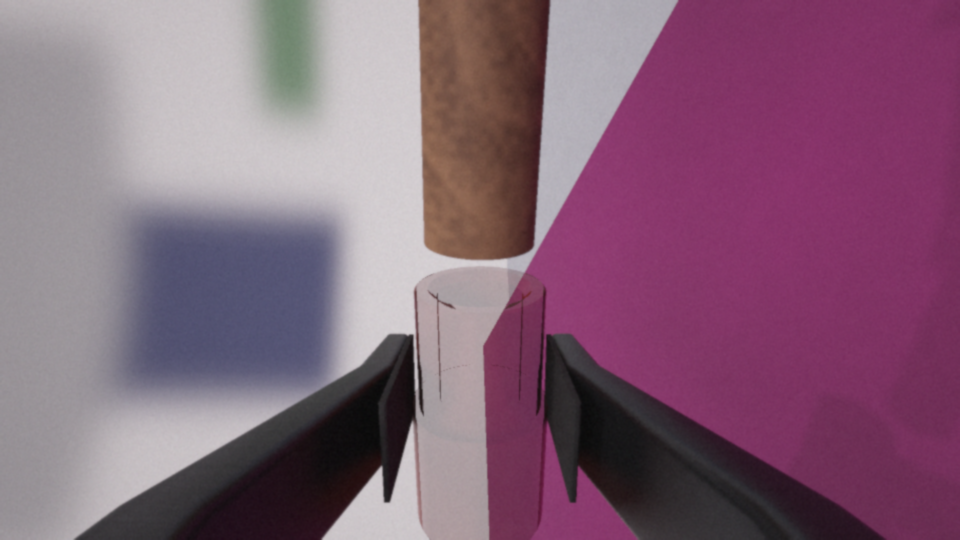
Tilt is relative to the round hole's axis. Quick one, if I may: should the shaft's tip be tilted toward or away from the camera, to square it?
Toward
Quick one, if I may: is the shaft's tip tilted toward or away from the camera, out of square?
Away
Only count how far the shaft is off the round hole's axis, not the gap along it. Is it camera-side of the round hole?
Yes.
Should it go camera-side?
No.
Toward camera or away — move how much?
16.5 mm away from the camera.
